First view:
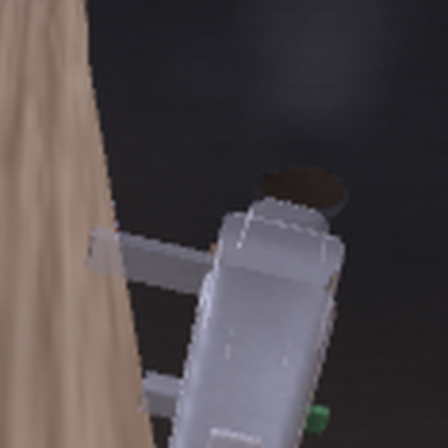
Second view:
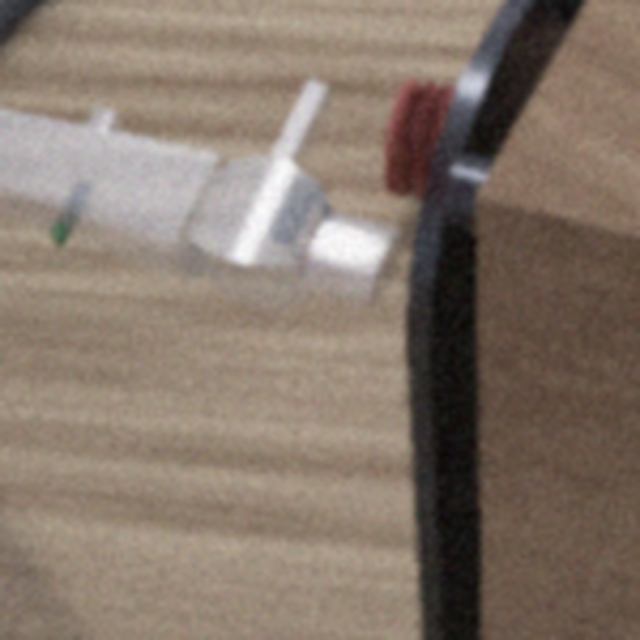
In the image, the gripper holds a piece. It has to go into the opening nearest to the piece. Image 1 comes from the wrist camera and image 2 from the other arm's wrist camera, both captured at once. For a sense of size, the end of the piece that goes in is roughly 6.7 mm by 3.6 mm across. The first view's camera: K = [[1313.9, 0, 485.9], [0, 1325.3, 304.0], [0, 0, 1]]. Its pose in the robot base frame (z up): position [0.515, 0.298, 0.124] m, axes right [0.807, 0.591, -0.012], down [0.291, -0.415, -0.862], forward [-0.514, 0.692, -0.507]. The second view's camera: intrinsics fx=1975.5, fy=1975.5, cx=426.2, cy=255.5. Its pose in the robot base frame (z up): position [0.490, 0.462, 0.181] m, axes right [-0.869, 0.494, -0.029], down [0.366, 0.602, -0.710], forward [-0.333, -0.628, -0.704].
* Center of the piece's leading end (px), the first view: (288, 222)
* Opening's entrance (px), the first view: (300, 194)
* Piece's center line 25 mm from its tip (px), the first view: (247, 392)
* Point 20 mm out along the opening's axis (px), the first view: (277, 309)
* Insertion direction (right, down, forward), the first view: [-0.03, -0.51, 0.86]
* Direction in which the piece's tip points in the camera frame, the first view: [-0.02, -0.50, 0.86]
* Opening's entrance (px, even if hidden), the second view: (494, 315)
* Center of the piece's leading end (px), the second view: (386, 269)
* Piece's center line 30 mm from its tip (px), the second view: (46, 172)
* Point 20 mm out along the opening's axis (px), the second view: (255, 249)
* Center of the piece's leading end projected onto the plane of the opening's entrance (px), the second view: (494, 299)
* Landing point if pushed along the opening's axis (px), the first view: (298, 176)
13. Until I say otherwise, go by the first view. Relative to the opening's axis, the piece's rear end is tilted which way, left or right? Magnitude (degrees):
Left, 1°
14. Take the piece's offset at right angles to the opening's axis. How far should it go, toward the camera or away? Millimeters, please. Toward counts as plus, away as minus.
-2 mm
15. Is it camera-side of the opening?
Yes.
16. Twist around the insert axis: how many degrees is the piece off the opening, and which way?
17°, clockwise
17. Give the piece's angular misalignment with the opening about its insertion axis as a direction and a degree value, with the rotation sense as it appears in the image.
clockwise 17 deg
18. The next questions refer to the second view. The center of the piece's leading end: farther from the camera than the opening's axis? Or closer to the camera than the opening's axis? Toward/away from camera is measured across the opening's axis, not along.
Closer
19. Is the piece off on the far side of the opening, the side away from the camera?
No
